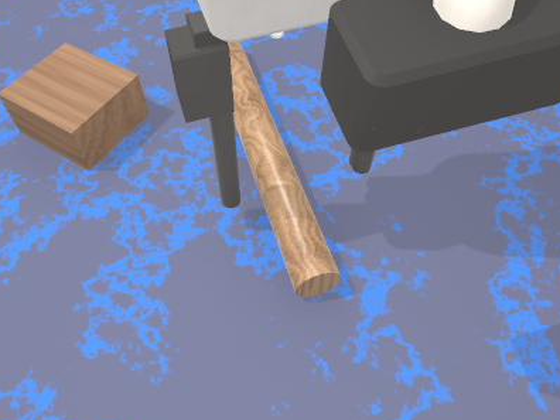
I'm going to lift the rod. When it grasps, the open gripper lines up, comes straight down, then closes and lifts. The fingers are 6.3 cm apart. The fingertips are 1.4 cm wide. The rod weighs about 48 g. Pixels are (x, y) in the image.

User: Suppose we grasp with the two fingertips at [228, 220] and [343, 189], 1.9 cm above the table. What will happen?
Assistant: It slips out of the fingers as they lift.
